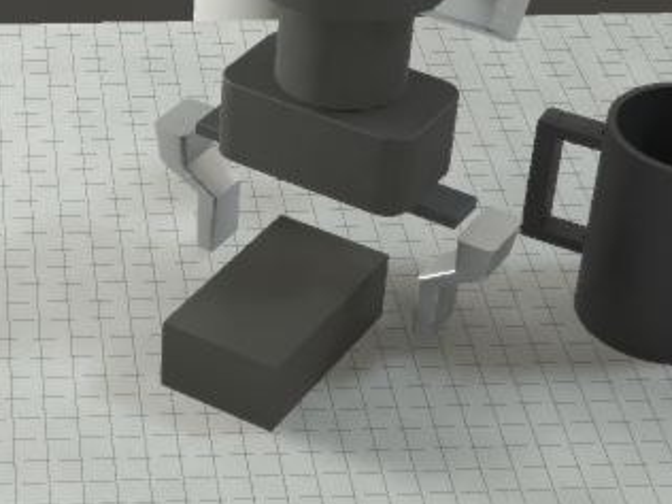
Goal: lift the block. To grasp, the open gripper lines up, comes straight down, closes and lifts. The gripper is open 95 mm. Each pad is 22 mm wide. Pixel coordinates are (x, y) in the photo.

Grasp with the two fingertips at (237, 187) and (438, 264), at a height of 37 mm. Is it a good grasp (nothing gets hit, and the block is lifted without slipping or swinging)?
No
